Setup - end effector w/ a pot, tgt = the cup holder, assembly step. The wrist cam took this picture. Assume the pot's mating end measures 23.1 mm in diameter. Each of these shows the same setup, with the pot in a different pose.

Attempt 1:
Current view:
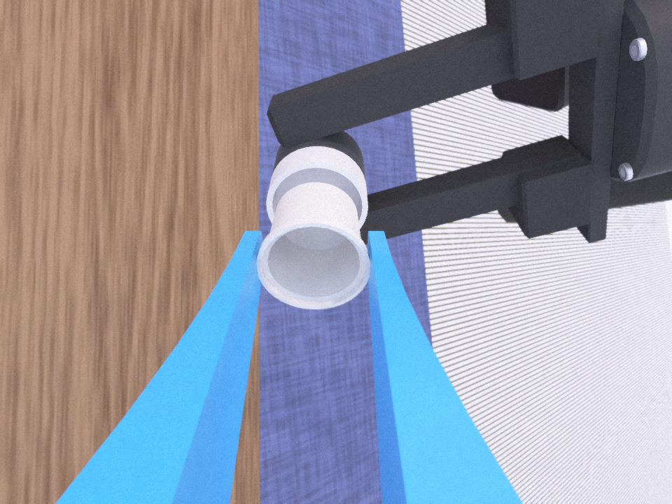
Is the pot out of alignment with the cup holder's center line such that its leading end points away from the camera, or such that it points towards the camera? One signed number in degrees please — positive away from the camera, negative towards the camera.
0.0
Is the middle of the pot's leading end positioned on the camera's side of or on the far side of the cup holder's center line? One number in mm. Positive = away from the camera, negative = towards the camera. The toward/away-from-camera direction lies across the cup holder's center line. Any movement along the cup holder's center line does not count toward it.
0.0
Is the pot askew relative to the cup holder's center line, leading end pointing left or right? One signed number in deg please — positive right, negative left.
0.0
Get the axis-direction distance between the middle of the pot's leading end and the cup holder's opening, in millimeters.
5.2 mm

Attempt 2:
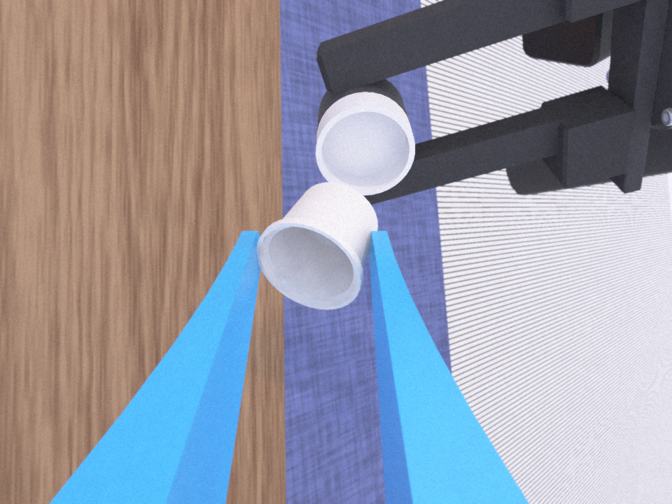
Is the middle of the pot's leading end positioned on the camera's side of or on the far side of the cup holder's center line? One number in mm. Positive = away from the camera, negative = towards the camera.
9.2
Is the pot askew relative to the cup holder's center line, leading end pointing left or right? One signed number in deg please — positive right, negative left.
20.3
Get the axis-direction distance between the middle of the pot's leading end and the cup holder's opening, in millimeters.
18.9 mm
